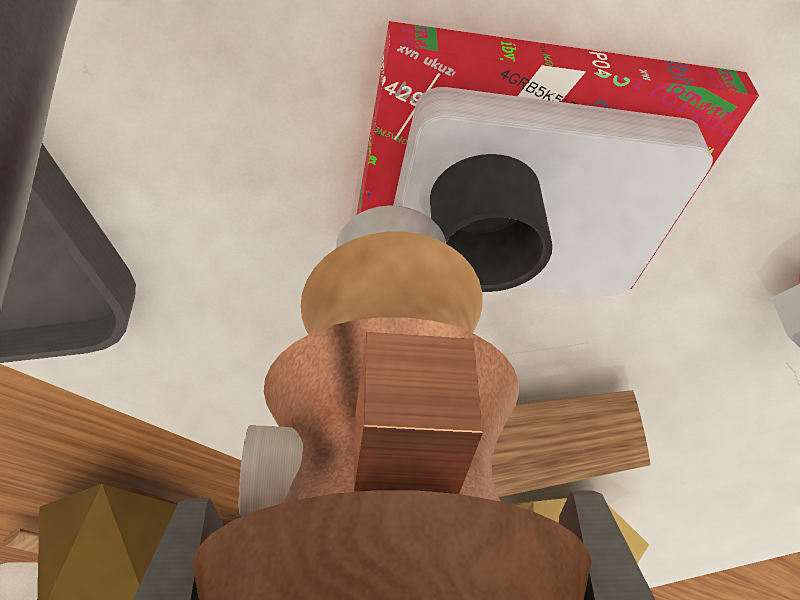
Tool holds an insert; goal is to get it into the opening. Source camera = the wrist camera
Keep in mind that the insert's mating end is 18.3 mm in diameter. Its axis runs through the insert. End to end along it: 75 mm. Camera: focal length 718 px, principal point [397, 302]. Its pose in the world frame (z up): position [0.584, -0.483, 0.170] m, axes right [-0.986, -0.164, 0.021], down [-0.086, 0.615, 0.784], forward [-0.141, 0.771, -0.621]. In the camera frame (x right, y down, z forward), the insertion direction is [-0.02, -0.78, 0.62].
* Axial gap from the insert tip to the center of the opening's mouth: 7.8 mm
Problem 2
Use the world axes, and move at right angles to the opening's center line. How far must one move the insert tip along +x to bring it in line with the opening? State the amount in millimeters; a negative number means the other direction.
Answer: -20.6
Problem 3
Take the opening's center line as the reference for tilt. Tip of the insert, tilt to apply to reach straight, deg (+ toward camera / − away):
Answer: 3°
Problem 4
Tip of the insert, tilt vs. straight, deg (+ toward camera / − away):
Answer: -3°
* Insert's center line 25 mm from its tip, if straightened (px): [393, 371]
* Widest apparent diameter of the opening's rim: 101 px
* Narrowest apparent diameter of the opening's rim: 66 px
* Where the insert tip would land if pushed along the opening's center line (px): [390, 212]
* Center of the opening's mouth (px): [492, 254]
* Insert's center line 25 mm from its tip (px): [391, 366]
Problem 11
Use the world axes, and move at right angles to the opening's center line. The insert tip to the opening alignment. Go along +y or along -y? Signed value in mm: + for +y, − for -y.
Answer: 8.1
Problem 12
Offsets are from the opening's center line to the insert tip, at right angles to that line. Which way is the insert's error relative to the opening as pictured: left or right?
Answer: Left
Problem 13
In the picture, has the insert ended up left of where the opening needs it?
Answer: Yes
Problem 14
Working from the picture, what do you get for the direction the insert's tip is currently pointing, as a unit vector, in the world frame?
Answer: [-0.02, 0.05, -1.00]
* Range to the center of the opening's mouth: 13.5 cm
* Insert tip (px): [391, 245]
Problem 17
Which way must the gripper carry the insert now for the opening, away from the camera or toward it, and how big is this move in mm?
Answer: Away from the camera, 13.4 mm.
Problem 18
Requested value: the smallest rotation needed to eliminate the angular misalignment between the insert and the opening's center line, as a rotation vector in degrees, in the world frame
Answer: [-3, -1, 0]
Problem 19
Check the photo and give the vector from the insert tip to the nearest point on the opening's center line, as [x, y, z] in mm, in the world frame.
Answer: [-20.6, 8.1, 0.0]
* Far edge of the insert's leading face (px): [396, 280]
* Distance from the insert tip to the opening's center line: 22.1 mm
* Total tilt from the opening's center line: 3 deg
